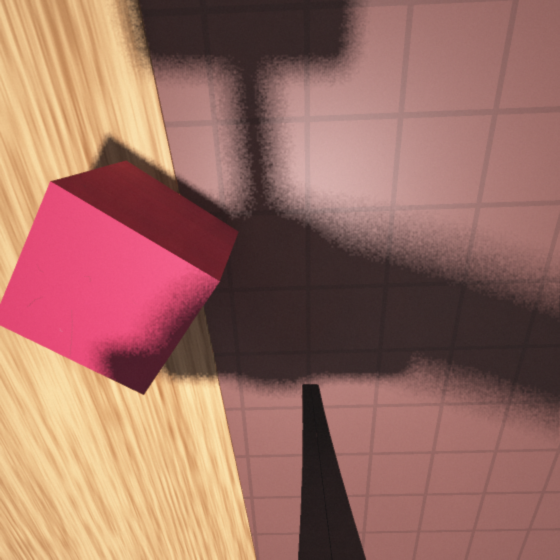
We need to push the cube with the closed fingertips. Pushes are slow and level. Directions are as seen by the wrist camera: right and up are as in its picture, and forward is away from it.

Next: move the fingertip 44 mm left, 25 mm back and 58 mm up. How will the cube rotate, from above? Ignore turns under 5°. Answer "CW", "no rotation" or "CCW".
CCW
